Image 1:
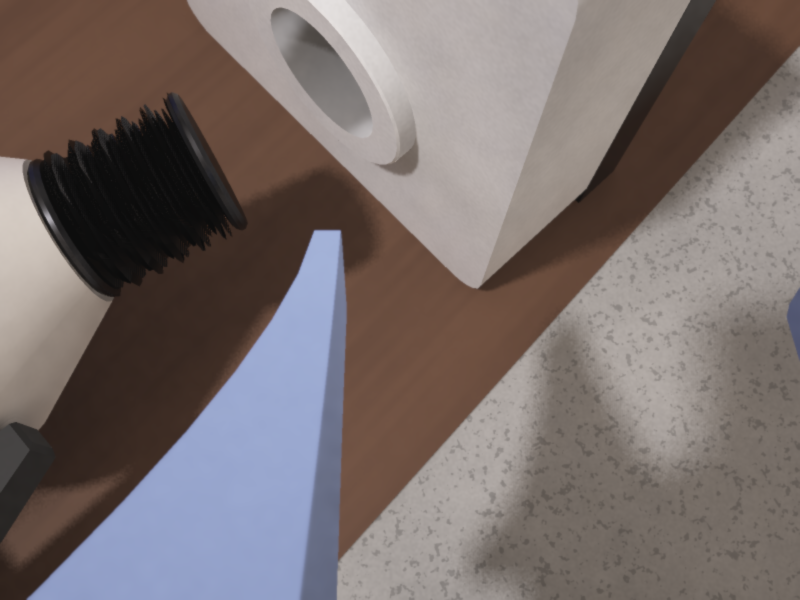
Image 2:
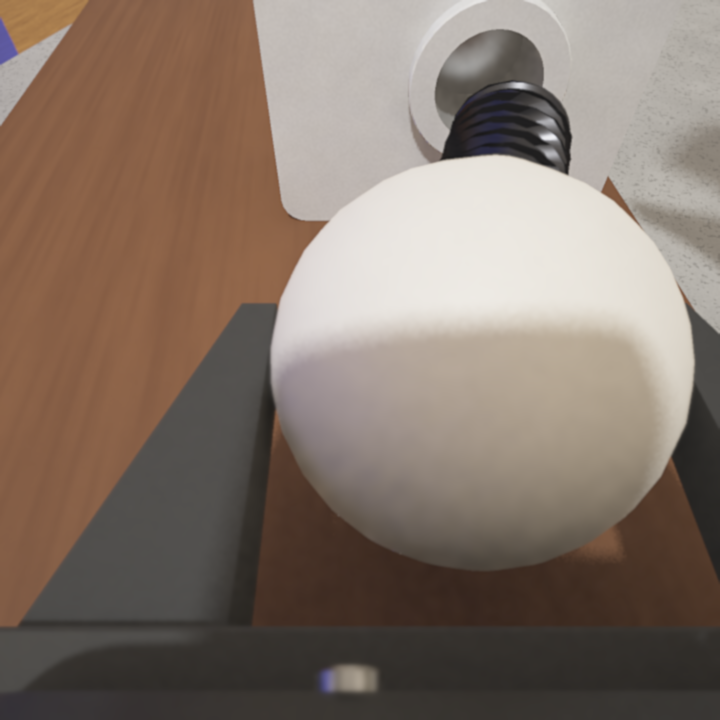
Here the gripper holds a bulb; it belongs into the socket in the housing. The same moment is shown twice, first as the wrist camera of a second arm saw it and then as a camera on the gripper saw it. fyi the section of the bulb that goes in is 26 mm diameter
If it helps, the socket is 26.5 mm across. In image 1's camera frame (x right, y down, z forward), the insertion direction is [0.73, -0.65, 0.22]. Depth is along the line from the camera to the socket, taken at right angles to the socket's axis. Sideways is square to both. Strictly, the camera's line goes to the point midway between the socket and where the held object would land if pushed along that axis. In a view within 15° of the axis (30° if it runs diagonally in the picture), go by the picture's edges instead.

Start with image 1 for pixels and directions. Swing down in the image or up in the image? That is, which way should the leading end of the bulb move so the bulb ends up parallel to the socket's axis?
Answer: up
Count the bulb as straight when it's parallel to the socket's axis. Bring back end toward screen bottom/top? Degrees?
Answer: Toward screen bottom, 11°
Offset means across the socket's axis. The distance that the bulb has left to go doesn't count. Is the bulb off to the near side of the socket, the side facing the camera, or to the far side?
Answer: near
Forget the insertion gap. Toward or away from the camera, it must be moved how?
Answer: Away from the camera
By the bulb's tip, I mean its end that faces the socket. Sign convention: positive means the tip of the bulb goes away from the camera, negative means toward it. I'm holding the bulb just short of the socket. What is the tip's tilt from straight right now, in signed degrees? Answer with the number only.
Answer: -11
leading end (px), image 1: (213, 160)
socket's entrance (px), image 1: (321, 75)
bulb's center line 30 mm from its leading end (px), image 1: (48, 242)
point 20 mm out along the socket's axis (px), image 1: (232, 145)
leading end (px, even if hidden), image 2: (508, 137)
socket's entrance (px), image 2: (488, 89)
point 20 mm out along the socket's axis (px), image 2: (502, 131)
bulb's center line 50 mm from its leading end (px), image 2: (474, 313)
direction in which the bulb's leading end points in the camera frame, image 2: [0.26, -0.81, 0.52]
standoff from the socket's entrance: 24.2 mm
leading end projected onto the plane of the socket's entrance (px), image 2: (490, 85)
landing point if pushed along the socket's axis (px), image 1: (322, 74)
